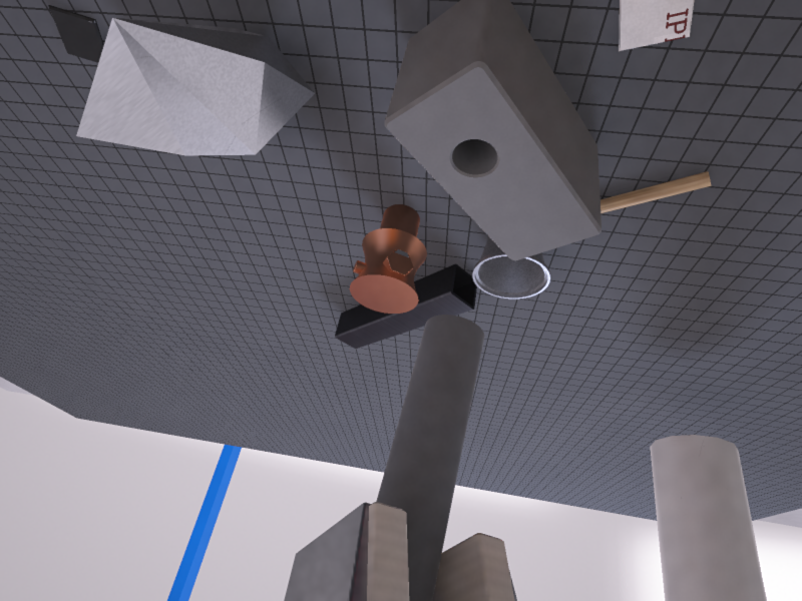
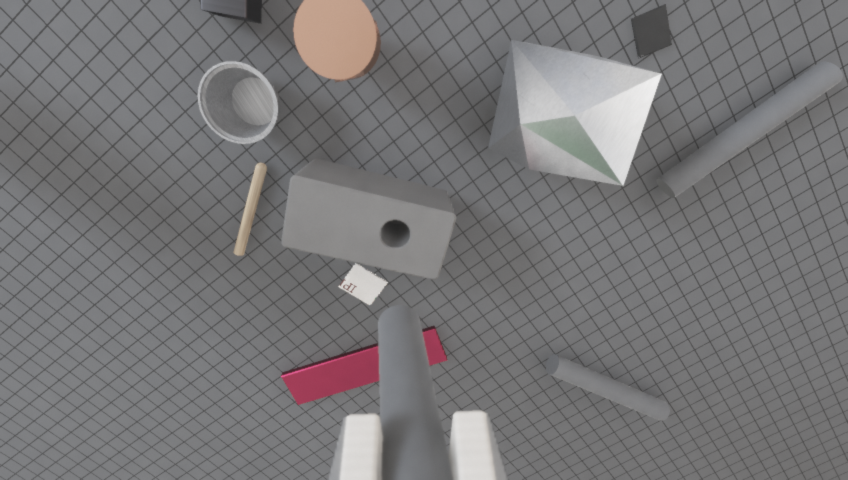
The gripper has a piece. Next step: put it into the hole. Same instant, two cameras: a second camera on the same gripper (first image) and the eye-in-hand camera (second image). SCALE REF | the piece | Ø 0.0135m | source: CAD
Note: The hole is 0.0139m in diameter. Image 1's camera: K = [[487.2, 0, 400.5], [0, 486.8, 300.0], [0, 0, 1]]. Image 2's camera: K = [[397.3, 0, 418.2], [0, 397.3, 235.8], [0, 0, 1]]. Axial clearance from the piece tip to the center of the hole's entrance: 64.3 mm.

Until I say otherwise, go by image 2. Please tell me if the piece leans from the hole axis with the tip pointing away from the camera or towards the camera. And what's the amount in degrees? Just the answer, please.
away, 2°

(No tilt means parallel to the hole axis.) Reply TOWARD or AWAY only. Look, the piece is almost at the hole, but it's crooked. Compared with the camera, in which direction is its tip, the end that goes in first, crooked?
AWAY

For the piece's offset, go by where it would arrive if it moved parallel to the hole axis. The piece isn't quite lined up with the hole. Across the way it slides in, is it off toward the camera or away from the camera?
away

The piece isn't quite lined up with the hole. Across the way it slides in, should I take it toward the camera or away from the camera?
toward

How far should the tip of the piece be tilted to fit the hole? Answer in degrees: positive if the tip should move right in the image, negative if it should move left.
+5°

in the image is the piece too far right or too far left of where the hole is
too far right

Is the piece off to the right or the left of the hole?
It's off to the right.
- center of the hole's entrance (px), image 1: (474, 159)
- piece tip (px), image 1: (454, 331)
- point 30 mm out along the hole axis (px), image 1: (463, 234)
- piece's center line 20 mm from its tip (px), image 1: (435, 414)
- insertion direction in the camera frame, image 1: [0.18, -0.84, 0.52]
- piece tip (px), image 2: (399, 323)
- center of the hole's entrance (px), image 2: (395, 234)
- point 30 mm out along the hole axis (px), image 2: (392, 261)
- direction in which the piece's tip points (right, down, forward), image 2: [-0.11, -0.34, 0.94]
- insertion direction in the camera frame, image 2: [-0.02, -0.36, 0.93]
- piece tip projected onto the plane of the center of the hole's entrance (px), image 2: (402, 246)
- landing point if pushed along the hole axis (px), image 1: (480, 141)

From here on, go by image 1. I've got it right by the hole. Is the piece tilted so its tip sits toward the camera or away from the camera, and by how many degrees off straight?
Tip away from the camera, 2°

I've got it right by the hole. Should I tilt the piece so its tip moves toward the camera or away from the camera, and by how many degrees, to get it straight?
Tip toward the camera, 2°
